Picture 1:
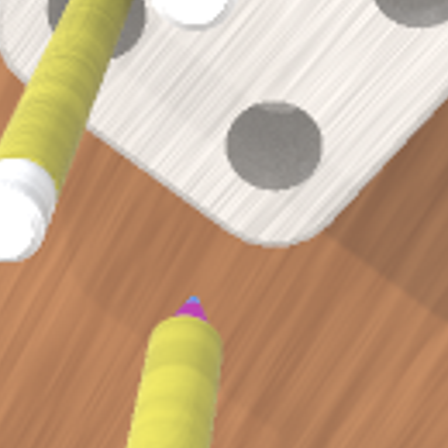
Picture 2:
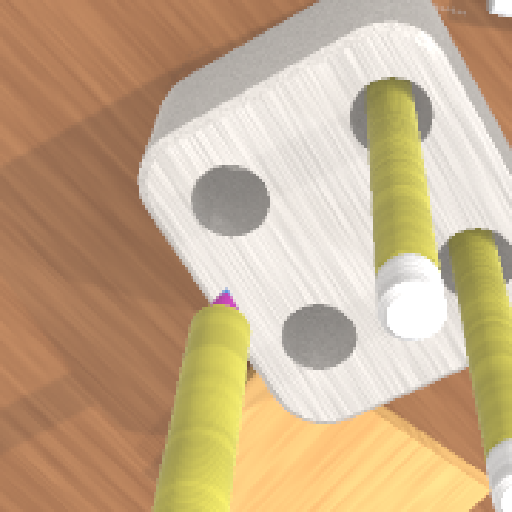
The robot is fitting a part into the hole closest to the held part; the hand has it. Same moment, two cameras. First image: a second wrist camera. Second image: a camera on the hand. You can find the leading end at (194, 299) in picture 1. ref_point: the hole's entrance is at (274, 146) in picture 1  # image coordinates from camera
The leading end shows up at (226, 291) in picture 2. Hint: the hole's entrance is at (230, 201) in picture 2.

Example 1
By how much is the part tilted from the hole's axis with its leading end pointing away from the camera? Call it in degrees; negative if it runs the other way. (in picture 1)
0
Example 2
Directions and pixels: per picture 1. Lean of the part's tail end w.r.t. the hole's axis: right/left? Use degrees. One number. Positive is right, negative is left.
0
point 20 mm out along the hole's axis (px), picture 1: (267, 210)
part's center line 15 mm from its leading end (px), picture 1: (182, 369)
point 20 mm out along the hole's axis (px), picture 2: (220, 255)
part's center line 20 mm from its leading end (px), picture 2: (213, 370)
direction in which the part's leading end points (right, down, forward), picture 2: [0.11, -0.47, 0.88]
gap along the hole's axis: 43.8 mm
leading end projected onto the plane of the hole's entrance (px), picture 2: (247, 164)
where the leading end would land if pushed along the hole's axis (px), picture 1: (221, 143)
